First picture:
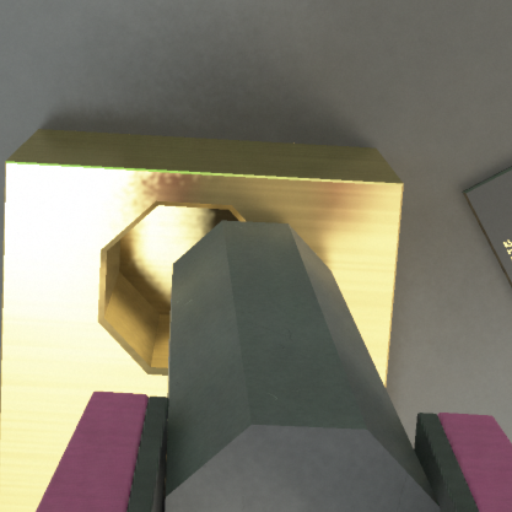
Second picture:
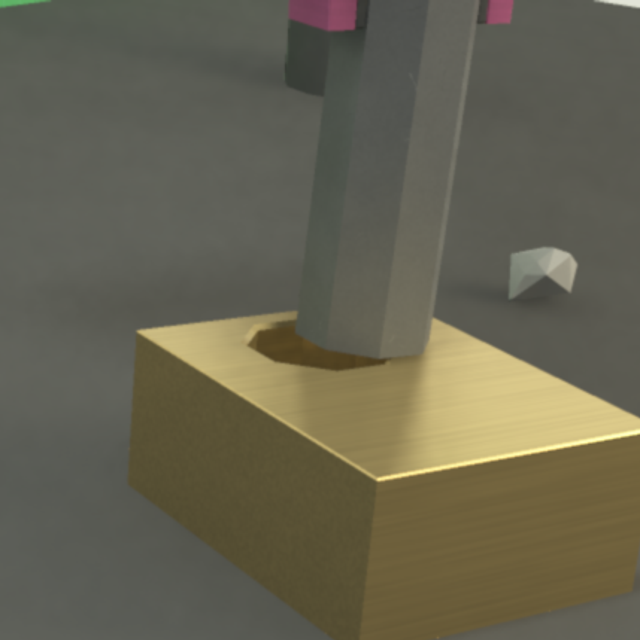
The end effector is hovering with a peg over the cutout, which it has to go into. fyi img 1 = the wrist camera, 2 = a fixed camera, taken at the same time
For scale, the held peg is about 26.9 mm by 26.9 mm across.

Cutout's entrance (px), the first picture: [189, 291]
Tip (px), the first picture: [250, 299]
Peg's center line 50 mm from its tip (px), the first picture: [273, 420]
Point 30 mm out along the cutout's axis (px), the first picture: [182, 353]
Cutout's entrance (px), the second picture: [319, 343]
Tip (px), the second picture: [362, 336]
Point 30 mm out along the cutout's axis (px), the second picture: [333, 203]
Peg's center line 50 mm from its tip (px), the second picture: [394, 99]
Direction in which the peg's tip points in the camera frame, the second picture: [-0.10, 0.93, 0.35]
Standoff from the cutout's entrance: 1 mm
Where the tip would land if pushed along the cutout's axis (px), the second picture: [362, 339]
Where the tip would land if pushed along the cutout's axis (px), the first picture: [250, 297]

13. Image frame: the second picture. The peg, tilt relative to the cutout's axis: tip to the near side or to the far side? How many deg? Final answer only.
Near side, 1°

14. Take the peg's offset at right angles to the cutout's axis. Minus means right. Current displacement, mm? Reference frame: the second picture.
-9 mm

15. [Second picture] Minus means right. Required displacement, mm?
9 mm

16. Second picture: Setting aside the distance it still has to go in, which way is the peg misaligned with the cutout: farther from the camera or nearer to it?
Farther

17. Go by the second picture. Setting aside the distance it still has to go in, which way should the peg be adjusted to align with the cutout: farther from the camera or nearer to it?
Nearer

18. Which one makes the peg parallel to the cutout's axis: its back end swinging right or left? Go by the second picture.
Left

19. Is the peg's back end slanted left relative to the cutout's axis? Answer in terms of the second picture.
No
